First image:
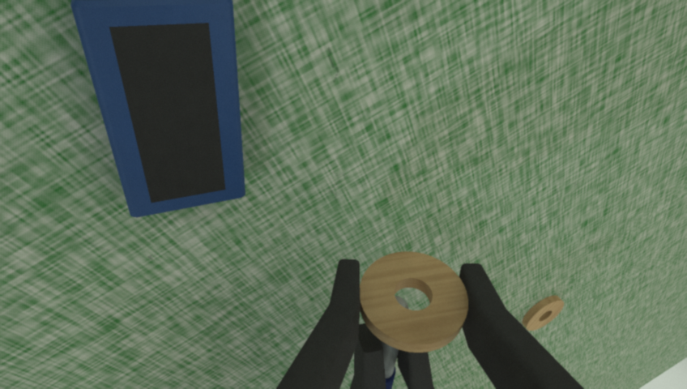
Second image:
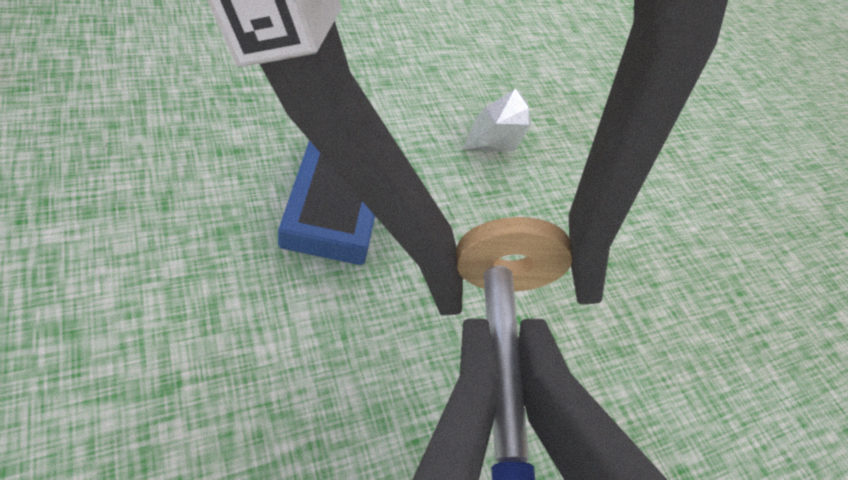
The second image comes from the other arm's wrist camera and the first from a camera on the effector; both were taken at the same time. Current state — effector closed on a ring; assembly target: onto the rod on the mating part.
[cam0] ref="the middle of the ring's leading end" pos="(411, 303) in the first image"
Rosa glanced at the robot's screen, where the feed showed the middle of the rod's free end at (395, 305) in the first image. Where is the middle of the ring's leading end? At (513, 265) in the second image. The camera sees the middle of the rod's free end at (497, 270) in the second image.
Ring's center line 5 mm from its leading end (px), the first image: (413, 293)
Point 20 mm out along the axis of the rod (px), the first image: (403, 269)
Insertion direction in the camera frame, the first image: [-0.01, 0.68, 0.73]
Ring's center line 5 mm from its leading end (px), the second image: (512, 250)
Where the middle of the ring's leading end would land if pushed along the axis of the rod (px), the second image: (514, 269)
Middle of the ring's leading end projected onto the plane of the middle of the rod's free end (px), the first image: (410, 305)

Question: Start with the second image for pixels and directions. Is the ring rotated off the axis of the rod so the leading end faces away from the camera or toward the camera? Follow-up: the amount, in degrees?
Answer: 4° toward

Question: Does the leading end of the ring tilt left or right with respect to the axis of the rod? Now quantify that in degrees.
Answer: 1° left

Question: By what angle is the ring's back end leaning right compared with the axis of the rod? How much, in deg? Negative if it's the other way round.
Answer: 1
